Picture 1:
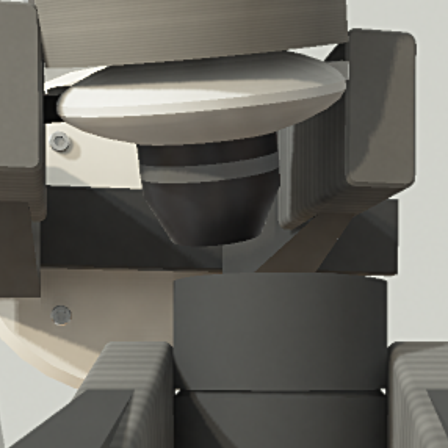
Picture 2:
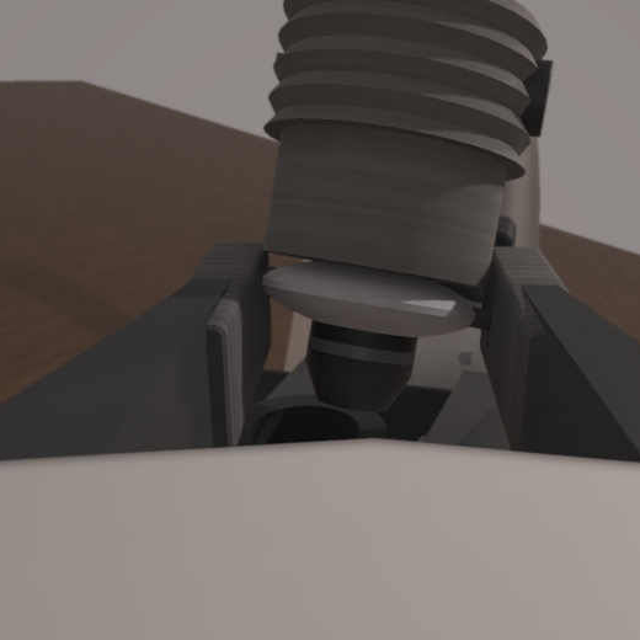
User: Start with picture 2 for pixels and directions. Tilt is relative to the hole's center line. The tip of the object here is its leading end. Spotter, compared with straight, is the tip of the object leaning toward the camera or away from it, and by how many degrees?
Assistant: Toward the camera, 17°
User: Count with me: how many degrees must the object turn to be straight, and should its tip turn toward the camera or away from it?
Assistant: 17 degrees, away from the camera.
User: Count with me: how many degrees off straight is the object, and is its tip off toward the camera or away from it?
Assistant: 17 degrees, toward the camera.
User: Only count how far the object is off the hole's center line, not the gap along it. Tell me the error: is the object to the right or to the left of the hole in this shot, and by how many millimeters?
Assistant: To the right, 8.5 millimeters
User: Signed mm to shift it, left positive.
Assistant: 8.5 mm
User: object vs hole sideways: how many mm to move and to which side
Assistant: 8.5 mm, left
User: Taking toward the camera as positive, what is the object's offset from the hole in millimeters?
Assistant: 2.4 mm
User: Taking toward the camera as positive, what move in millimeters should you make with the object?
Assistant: -2.4 mm
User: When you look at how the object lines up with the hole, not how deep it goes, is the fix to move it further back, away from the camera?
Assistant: Yes
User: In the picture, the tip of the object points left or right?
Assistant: left
